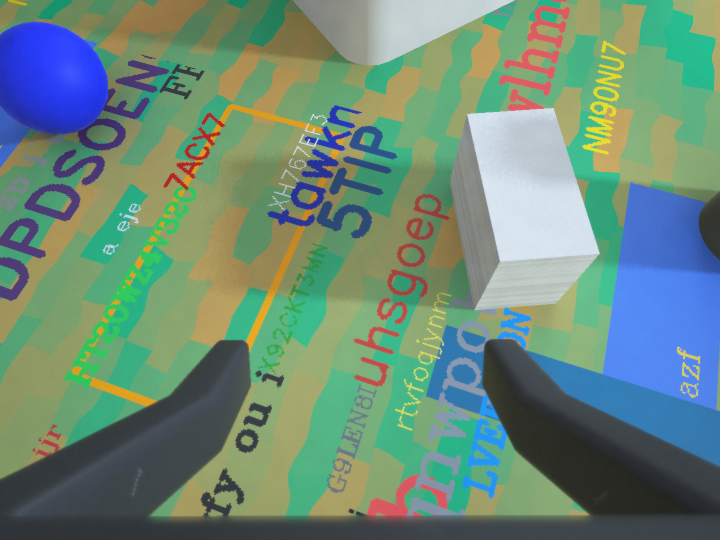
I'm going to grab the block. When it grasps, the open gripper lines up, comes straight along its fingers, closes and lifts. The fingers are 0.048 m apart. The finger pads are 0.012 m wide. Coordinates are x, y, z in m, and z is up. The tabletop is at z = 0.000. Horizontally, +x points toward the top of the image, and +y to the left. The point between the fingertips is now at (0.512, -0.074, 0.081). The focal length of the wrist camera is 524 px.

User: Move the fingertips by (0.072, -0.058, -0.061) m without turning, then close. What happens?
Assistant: It's held firmly, and lifts cleanly.

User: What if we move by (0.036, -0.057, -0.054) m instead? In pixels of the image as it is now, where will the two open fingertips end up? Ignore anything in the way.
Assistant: (464, 301) and (611, 300)

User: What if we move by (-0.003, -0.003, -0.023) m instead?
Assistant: (277, 404) and (475, 403)
